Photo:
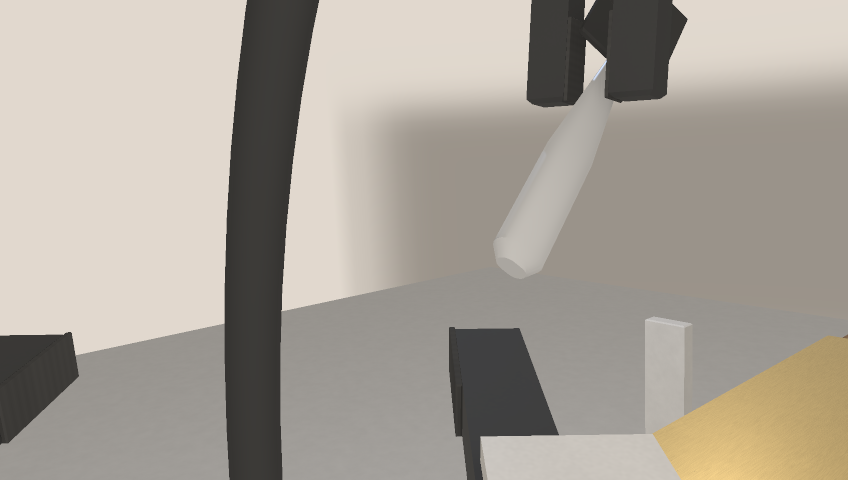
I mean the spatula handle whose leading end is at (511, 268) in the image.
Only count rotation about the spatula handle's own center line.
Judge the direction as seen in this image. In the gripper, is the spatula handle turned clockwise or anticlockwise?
anticlockwise
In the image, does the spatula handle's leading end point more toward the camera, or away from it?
toward
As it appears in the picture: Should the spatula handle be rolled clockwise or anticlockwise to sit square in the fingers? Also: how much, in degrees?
clockwise, 28 degrees
